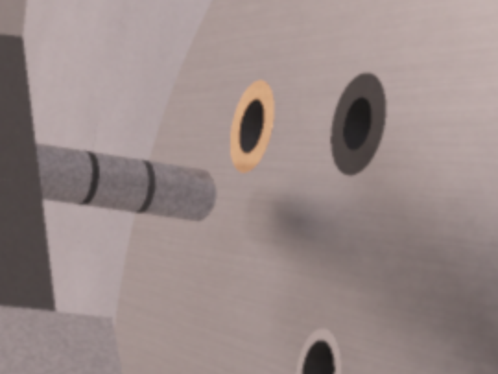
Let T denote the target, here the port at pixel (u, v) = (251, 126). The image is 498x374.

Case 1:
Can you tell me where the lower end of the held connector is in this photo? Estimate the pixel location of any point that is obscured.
(206, 196)
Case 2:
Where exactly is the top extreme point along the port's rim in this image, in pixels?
(257, 98)
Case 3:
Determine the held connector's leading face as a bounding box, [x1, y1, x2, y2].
[197, 178, 216, 214]
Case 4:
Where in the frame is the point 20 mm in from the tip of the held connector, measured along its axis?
(60, 174)
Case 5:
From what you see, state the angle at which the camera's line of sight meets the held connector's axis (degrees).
59 degrees
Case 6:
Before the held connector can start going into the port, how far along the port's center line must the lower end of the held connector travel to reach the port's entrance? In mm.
5.1 mm
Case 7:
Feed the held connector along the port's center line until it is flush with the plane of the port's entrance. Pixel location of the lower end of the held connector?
(244, 205)
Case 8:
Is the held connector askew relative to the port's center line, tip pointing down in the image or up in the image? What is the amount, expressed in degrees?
up, 4 degrees
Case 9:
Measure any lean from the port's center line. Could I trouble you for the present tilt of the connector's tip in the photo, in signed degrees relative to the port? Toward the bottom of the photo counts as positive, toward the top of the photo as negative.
-4°
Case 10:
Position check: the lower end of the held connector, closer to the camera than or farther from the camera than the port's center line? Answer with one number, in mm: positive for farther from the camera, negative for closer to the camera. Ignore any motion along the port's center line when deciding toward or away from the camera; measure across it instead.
-2.7
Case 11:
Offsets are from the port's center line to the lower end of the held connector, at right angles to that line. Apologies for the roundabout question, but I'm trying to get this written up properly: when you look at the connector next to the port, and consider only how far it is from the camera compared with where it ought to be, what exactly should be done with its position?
Move it farther from the camera
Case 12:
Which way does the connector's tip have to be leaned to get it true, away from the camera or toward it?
Toward
